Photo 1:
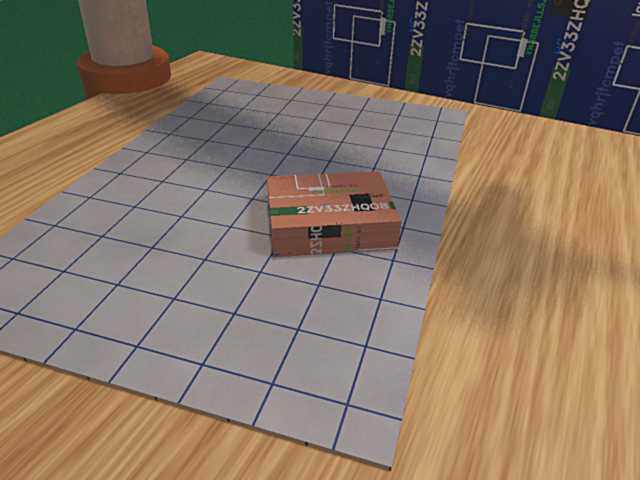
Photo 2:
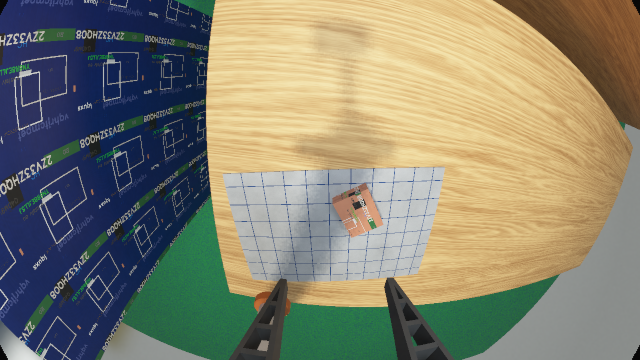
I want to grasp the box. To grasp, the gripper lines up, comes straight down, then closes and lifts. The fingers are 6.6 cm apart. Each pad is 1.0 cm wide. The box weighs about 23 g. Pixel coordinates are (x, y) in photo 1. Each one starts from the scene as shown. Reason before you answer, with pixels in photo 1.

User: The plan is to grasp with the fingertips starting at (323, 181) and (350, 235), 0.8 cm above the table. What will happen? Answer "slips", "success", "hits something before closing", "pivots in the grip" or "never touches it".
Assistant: Way in: a finger hits the box at (345, 223).
Answer: hits something before closing

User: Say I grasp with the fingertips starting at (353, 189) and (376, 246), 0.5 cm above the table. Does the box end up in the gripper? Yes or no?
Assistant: Way in: clear.
The fingers overlap it by 1.6 cm from their tips.
Width at the pads: 5.8 cm
Once gripped, the pads press on it head-on.
Weight: about 23 g
Center of mass: (329, 211), 2.3 cm horizontally from the middle of where it's gripped
The pads can hold that.
Answer: Yes
